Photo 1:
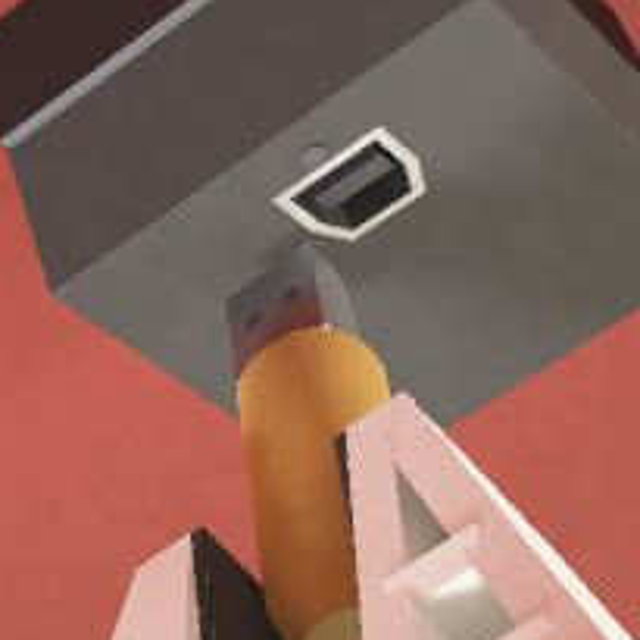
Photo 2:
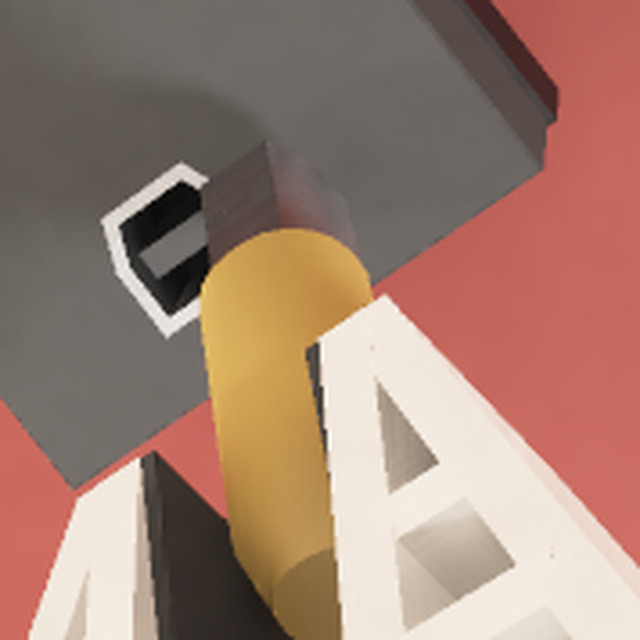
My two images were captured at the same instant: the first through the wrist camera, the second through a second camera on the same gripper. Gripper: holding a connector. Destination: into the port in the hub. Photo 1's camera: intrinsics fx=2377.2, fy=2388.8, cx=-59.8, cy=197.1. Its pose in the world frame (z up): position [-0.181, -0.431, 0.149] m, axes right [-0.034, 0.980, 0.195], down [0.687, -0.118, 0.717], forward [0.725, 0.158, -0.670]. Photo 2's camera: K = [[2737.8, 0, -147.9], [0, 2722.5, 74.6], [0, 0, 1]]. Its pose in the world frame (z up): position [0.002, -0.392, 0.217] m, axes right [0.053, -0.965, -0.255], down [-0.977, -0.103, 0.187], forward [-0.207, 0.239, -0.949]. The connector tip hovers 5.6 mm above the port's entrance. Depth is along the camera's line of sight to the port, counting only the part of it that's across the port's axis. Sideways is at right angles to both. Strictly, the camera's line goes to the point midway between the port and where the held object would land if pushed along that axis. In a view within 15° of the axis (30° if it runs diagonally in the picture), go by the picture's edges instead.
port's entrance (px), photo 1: [357, 189]
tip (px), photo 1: [295, 300]
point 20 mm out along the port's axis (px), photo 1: [443, 388]
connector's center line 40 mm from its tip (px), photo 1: [357, 634]
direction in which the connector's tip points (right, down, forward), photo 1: [0.03, -0.49, 0.87]
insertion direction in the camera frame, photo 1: [-0.19, -0.72, 0.67]
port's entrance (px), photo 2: [182, 244]
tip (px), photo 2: [265, 196]
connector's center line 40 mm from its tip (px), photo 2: [337, 578]
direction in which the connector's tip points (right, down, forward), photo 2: [0.03, -0.49, 0.87]
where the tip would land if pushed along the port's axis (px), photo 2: [274, 178]
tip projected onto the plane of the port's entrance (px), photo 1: [274, 247]
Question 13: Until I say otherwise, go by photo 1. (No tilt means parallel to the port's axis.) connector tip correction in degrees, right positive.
-5
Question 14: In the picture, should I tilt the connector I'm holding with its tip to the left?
Yes
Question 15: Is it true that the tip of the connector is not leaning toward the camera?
Yes
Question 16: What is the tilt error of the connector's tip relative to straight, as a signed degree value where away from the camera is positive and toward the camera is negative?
+21°
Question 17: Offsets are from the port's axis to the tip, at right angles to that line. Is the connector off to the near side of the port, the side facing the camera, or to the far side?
far
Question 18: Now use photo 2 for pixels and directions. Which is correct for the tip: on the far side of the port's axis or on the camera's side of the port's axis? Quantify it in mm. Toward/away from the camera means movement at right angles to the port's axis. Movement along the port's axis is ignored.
camera's side, 7.4 mm
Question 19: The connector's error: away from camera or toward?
Toward the camera.
